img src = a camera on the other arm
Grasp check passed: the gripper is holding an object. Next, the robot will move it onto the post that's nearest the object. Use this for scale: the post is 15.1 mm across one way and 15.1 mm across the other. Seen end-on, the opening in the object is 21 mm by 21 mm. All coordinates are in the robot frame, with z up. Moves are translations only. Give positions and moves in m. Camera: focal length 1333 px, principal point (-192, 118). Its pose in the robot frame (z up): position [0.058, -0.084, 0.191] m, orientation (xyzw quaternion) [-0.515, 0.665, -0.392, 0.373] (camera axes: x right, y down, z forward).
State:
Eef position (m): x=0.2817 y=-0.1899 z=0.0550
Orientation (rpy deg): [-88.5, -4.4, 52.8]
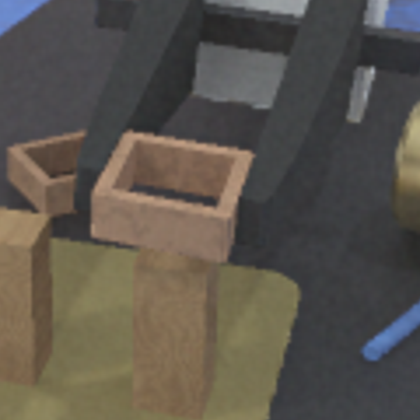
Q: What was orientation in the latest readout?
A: [-88.5, -4.4, 52.8]
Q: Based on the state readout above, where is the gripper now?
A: x=0.2817 y=-0.1899 z=0.0550
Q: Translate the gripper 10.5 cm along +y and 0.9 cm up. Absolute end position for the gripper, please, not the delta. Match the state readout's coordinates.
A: x=0.2817 y=-0.0849 z=0.0640
